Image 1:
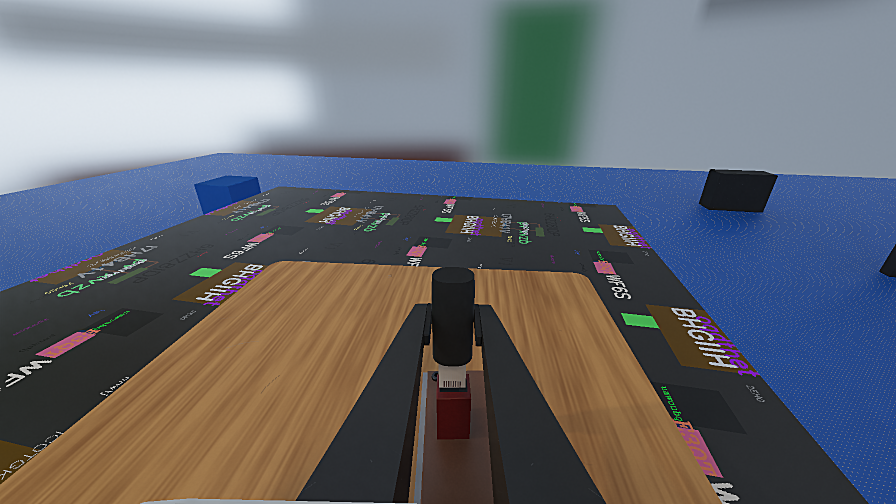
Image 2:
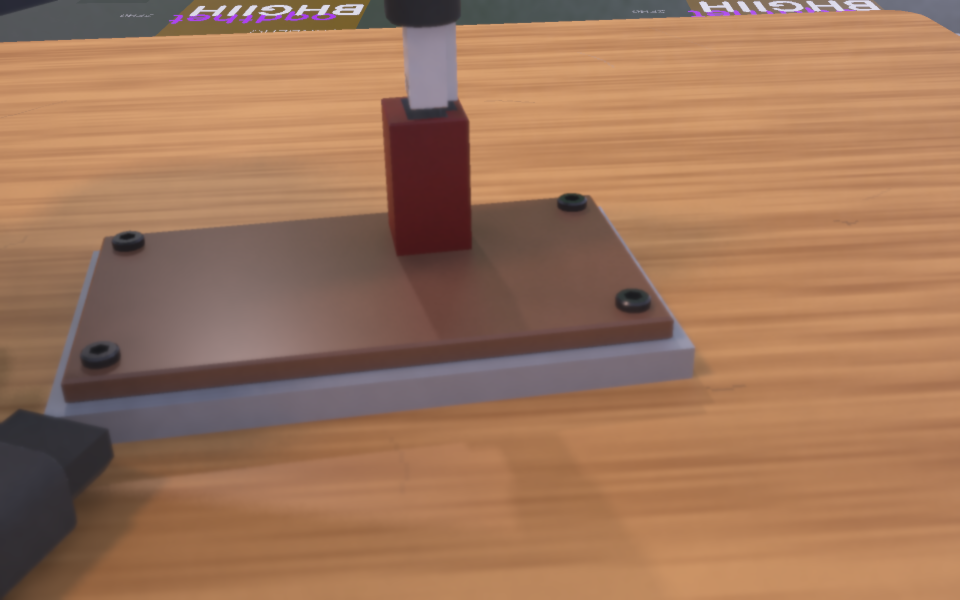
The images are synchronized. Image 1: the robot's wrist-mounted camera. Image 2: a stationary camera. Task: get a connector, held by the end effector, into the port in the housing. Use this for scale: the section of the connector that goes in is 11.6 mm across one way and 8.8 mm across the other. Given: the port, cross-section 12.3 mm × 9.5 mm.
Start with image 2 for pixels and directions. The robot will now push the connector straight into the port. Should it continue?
Not yet. Shift the connector 0.6 mm closer to the camera. Then slide it straight in.
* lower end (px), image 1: (452, 382)
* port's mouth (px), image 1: (453, 385)
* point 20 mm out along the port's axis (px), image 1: (453, 350)
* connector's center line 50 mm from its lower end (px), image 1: (453, 285)
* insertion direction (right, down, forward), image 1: [0.00, 0.91, 0.42]
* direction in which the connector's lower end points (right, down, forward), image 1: [0.00, 0.91, 0.42]
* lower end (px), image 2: (426, 98)
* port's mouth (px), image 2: (423, 107)
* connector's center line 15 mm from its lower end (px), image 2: (422, 16)
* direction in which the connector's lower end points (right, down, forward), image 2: [0.02, 0.88, 0.48]
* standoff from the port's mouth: 1.5 mm
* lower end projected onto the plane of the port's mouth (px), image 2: (426, 106)
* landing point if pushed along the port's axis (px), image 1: (452, 384)
